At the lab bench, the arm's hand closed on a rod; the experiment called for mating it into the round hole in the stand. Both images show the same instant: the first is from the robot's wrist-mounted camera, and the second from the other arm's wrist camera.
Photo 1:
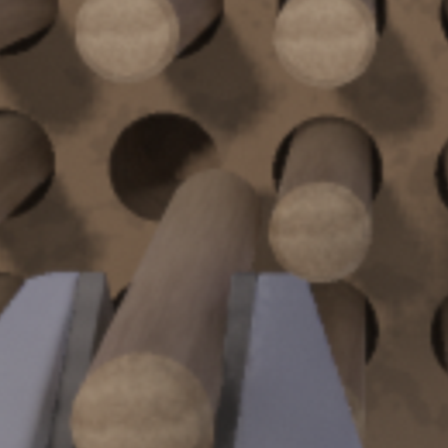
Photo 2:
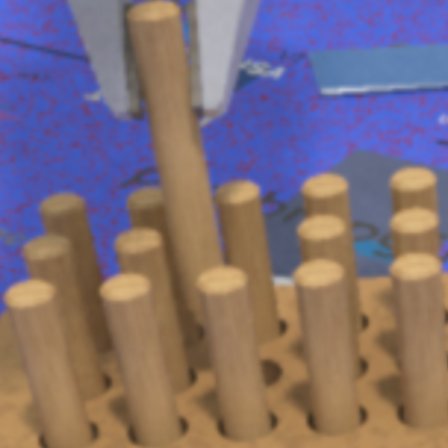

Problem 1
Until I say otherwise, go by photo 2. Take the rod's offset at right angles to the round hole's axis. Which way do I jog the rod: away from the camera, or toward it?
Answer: toward
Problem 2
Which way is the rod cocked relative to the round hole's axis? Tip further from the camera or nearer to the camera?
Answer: Nearer
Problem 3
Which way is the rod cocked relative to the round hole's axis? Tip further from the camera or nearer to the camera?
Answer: Nearer
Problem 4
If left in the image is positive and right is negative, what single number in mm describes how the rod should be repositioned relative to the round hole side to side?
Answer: -5 mm
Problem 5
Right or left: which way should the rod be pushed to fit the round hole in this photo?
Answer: It should be pushed to the right.
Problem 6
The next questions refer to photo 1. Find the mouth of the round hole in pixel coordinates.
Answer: x=164, y=167
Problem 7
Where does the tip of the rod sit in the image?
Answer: x=216, y=213
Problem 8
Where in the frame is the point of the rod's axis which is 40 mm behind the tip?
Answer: x=146, y=409
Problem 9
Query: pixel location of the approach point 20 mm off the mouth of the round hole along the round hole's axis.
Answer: x=129, y=219
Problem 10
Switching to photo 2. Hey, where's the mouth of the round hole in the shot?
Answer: x=253, y=374
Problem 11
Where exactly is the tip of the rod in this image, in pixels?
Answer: x=207, y=304
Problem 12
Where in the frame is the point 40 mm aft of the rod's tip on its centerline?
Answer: x=155, y=25
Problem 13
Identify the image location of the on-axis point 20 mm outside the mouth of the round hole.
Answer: x=232, y=254
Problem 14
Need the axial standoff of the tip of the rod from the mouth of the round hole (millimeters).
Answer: 12 mm
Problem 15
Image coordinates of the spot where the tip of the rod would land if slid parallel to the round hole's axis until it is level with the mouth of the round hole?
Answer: x=220, y=372
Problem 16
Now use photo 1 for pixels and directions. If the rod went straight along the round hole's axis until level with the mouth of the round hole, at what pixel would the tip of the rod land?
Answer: x=229, y=183
